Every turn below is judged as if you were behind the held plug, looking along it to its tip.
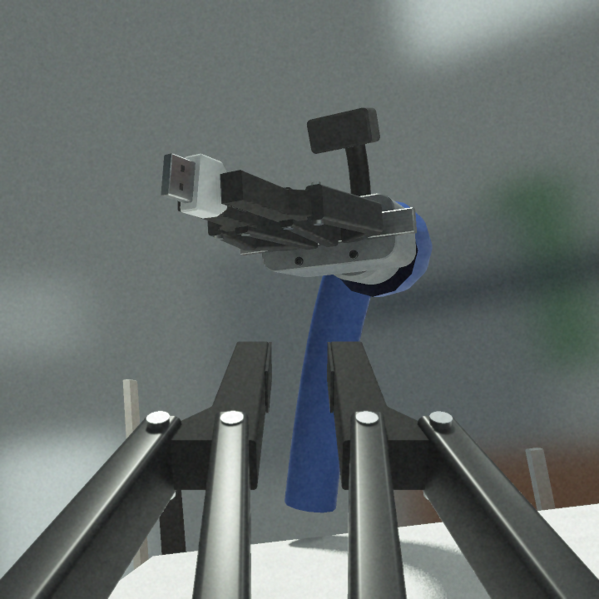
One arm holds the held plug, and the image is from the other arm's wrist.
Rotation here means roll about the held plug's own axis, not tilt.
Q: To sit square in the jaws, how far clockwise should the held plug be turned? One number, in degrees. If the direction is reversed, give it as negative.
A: 6
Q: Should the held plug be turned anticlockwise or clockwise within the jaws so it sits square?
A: Clockwise
